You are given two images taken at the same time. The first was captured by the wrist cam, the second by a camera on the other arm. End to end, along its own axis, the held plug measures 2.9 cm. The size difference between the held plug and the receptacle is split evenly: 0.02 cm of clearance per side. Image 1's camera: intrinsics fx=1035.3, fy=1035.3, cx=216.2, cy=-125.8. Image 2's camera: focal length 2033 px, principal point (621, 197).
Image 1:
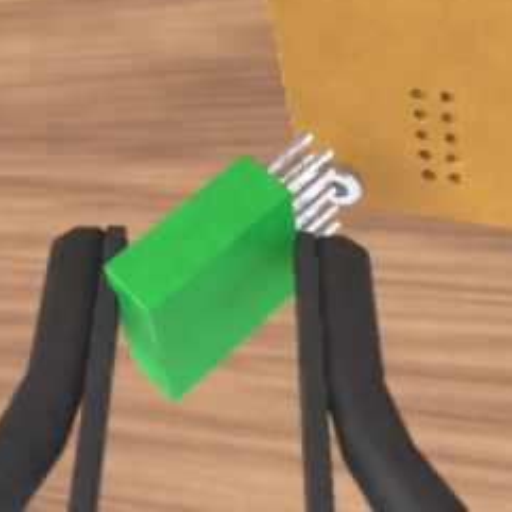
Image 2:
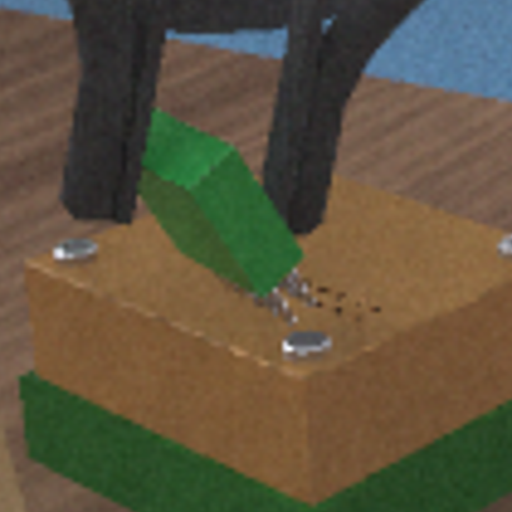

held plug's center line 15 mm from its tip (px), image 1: (234, 255)
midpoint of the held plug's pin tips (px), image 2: (269, 294)
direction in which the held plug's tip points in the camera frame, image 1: [0.75, -0.46, 0.48]
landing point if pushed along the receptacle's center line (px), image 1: (334, 141)
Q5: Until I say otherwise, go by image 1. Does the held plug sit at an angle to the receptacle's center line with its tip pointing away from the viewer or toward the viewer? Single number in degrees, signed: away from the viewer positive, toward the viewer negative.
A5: -9
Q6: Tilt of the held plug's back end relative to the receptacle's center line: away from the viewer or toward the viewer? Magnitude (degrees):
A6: 9° away
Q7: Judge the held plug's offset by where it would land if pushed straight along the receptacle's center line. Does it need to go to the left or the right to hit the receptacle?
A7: right
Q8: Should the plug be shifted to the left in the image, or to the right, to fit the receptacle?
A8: It should be shifted to the right.
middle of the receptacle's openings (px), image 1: (437, 138)
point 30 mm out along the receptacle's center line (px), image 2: (319, 99)
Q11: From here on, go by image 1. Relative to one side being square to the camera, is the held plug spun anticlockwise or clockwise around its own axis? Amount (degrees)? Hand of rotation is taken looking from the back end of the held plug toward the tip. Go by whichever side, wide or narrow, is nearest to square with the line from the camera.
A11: 30° anticlockwise
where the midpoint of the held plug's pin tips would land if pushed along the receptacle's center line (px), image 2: (272, 337)
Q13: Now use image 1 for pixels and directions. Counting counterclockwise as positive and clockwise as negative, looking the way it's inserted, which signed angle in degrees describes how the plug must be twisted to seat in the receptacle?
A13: 6°
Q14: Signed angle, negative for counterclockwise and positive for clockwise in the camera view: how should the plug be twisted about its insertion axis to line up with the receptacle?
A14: -6°
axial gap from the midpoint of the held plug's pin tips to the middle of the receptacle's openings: 6.4 mm
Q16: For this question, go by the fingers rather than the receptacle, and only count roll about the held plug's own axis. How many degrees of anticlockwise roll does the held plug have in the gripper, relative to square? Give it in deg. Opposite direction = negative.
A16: 12
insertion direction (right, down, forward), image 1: [0.33, -0.54, 0.77]
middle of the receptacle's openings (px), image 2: (330, 299)
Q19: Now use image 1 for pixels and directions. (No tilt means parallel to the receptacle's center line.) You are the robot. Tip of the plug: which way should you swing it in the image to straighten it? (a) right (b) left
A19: b
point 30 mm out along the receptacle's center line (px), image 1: (387, 356)
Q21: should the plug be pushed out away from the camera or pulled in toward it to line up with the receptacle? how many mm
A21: pulled in toward the camera, 6.7 mm
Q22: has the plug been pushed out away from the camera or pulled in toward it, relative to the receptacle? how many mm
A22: pushed out away from the camera, 6.7 mm
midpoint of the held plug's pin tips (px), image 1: (322, 179)
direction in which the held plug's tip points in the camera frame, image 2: [0.31, 0.67, 0.68]
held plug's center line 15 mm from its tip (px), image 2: (219, 221)
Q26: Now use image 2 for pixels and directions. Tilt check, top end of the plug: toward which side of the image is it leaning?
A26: Left
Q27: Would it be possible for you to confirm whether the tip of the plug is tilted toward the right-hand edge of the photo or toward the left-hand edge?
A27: It is tilted toward the right-hand edge.
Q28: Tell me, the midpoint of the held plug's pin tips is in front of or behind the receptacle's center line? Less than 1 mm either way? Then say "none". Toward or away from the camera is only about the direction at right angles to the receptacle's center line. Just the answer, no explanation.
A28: in front
